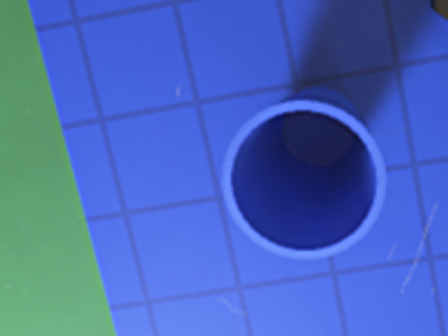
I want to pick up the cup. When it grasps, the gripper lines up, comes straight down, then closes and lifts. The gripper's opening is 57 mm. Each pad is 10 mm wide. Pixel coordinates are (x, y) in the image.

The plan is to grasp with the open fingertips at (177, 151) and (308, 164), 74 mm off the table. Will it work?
Yes.
